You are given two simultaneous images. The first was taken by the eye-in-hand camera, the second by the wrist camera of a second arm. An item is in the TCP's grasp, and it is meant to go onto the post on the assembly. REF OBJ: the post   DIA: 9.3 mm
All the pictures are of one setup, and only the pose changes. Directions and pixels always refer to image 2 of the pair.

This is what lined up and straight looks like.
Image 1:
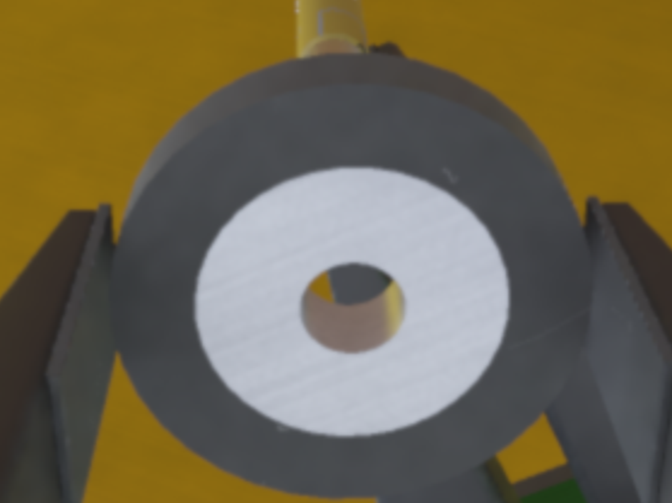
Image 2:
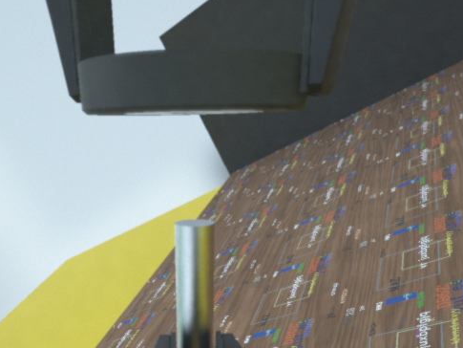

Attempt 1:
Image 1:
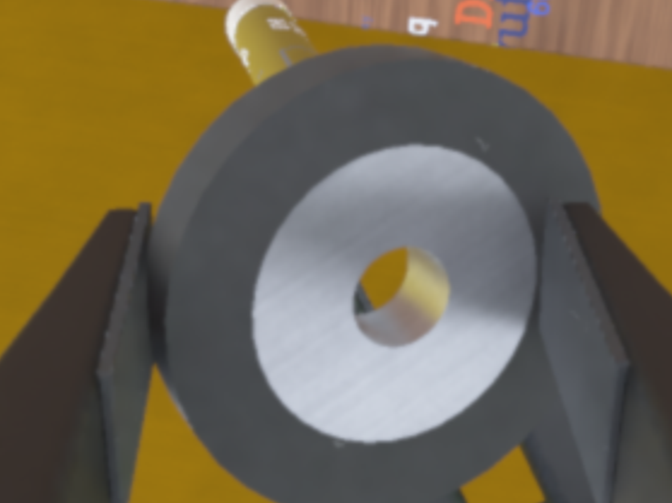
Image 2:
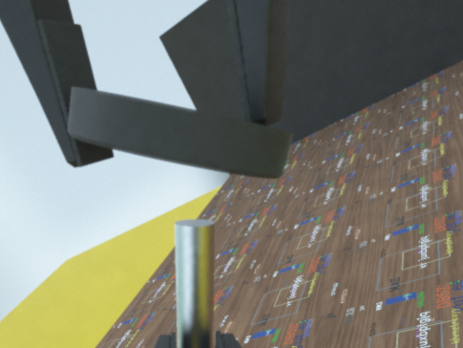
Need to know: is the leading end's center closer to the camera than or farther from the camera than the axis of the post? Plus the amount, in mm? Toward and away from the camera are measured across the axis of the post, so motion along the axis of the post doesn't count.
1 mm closer
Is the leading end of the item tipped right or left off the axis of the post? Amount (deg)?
12° left
